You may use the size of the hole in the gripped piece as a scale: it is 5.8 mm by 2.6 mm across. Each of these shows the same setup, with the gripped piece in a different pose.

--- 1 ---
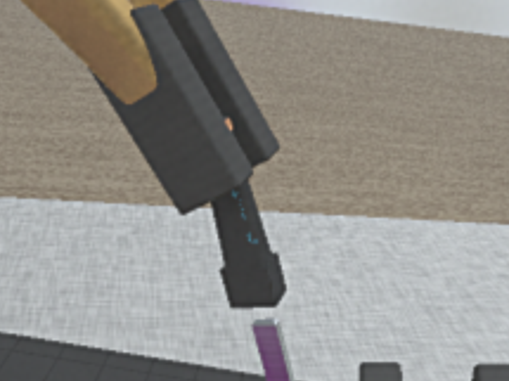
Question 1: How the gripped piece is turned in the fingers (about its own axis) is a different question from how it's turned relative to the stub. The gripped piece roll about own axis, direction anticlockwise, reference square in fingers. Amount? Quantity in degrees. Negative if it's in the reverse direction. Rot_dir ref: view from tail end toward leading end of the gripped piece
0

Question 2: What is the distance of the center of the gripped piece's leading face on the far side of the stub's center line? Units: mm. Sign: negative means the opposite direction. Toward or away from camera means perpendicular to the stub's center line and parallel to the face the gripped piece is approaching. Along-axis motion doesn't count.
0.0

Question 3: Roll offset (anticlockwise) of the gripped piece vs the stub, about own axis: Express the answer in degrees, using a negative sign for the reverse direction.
0
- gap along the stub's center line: 4.6 mm

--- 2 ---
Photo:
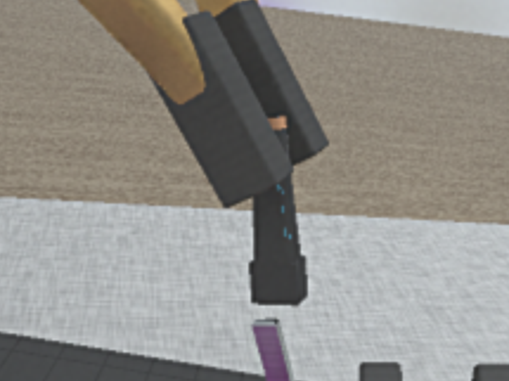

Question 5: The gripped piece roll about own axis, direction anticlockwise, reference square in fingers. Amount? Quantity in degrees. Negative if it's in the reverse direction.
10

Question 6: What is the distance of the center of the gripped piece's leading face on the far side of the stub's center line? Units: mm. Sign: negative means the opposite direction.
1.8

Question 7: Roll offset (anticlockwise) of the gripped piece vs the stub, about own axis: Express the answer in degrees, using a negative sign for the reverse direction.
2
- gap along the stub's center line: 2.5 mm

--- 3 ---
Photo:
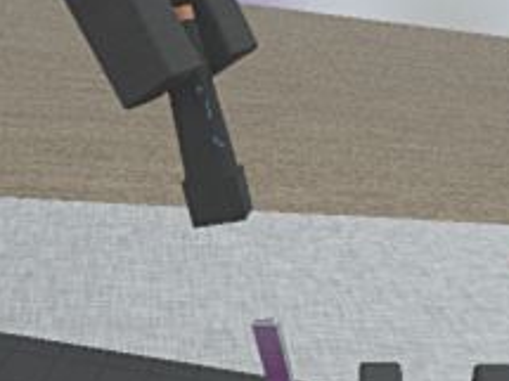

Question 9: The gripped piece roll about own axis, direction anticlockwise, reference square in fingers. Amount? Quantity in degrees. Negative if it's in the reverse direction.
26

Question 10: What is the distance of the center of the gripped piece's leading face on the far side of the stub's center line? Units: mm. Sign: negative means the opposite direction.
-3.4

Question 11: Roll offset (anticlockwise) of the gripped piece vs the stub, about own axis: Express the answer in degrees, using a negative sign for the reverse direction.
11
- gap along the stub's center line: 24.0 mm

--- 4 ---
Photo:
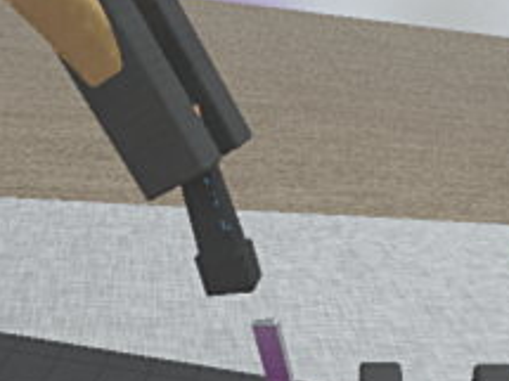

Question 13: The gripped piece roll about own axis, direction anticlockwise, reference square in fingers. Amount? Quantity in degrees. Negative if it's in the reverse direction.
4

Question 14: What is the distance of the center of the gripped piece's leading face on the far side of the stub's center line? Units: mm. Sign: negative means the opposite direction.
1.6

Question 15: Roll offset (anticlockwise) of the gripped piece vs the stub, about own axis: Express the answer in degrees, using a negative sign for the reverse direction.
4
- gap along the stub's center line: 8.2 mm

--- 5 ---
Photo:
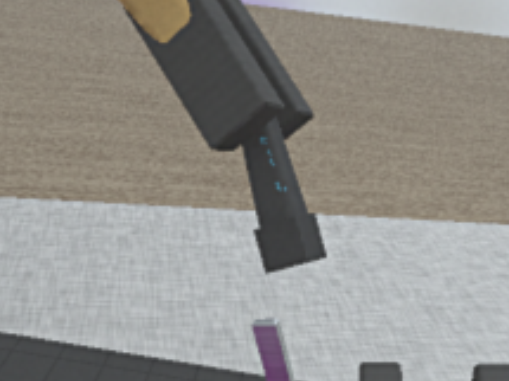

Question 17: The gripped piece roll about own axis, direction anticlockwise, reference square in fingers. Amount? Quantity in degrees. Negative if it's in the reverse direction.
-12

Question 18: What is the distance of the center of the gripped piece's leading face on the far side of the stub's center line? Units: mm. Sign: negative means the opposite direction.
-6.6

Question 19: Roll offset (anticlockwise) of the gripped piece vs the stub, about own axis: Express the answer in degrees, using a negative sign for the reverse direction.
-12
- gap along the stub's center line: 12.8 mm
